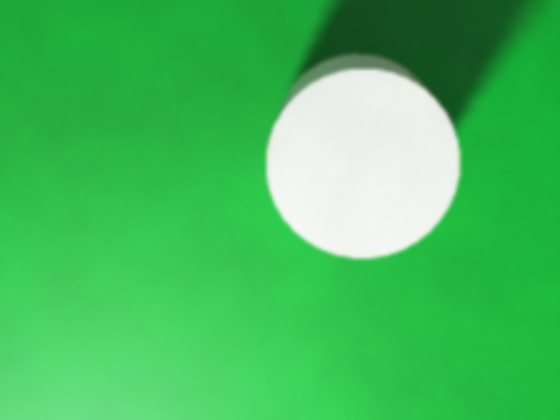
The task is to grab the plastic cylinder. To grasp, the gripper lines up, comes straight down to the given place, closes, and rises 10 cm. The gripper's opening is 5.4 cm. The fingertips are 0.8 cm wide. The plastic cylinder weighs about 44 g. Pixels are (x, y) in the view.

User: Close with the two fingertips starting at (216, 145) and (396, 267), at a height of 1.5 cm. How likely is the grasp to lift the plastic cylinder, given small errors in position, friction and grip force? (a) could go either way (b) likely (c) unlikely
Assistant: a
